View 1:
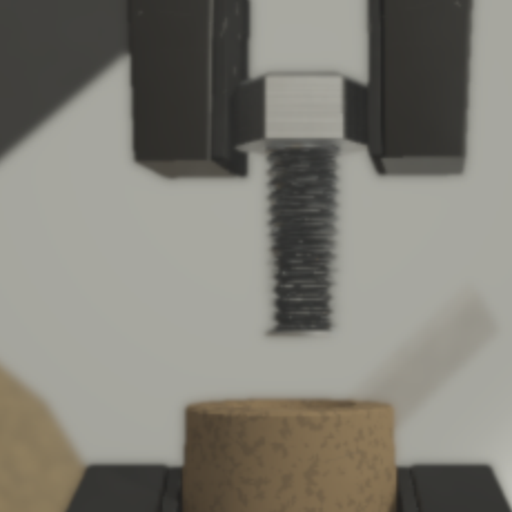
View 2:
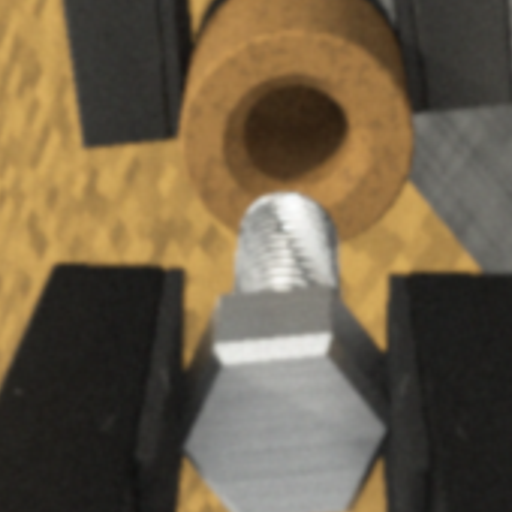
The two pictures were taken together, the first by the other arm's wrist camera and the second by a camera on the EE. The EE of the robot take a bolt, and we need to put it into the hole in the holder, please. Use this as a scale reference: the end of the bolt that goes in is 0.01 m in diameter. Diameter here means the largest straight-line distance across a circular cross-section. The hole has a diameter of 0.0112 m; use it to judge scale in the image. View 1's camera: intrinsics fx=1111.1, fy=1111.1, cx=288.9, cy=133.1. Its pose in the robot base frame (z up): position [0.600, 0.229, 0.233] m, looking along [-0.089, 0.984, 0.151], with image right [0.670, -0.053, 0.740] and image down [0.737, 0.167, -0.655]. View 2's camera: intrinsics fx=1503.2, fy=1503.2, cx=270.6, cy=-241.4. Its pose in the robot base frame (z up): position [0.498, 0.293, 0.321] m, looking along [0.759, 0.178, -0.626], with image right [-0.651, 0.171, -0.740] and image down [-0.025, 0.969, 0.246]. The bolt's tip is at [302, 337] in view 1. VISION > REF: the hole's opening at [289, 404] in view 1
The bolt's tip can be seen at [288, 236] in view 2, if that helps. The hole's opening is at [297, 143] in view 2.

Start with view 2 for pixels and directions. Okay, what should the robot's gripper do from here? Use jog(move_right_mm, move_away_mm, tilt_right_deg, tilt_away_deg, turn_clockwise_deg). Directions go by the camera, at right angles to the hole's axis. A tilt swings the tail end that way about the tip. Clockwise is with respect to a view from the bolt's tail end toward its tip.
jog(0.9, -6.2, 0, 0, 0)
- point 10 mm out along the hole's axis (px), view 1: [289, 315]
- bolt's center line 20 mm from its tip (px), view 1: [303, 173]
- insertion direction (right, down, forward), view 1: [0.00, 0.99, -0.17]
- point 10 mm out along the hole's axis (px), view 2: [297, 189]
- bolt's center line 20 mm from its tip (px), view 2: [286, 352]
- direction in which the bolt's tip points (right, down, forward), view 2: [0.02, -0.18, 0.98]
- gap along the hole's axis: 7.4 mm
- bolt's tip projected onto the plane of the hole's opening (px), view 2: [288, 200]
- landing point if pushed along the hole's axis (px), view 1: [302, 400]
